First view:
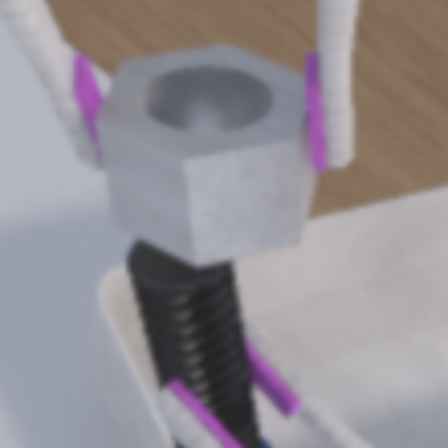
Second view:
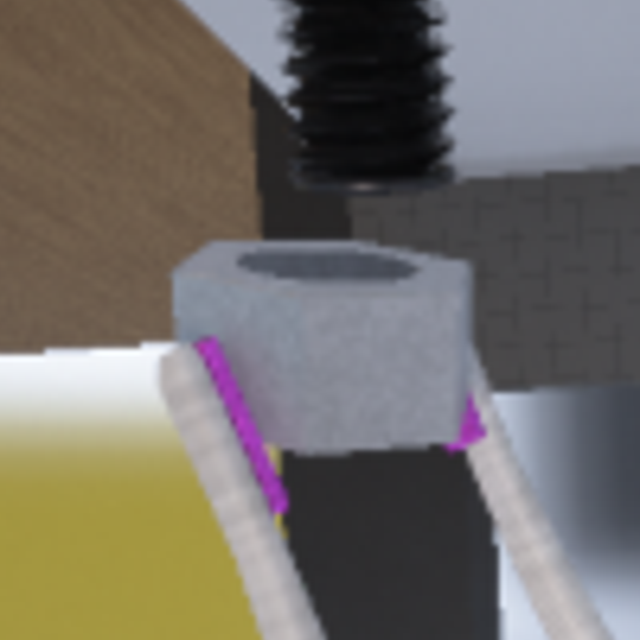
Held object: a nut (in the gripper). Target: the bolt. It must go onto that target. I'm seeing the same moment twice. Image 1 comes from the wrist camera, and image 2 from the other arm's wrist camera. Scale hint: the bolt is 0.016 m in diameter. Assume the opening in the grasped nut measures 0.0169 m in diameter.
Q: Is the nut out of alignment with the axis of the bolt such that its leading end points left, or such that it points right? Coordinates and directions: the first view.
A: Left

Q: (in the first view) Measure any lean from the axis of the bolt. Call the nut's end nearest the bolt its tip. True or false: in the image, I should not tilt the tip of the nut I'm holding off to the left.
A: True

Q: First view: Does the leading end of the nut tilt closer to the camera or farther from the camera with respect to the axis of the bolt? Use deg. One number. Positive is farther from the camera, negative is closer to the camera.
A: -1.4

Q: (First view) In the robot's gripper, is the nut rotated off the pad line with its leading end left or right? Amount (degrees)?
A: 3.1° left

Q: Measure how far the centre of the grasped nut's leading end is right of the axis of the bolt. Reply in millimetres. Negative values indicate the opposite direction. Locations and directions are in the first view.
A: 6.7

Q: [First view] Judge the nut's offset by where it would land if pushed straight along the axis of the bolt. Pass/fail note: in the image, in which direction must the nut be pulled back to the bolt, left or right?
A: Left
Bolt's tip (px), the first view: (178, 251)
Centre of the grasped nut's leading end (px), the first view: (217, 206)
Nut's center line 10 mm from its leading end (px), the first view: (210, 128)
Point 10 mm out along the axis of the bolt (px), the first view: (163, 182)
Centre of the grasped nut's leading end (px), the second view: (328, 265)
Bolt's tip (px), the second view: (375, 182)
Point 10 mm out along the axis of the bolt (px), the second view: (384, 294)
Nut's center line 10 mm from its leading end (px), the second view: (331, 375)
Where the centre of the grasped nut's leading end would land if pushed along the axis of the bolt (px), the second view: (321, 191)
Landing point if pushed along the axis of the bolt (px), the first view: (224, 248)

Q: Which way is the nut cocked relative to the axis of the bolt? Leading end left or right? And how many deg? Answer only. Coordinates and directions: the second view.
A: 4.4° right

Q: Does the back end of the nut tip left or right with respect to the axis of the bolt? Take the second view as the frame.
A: Left
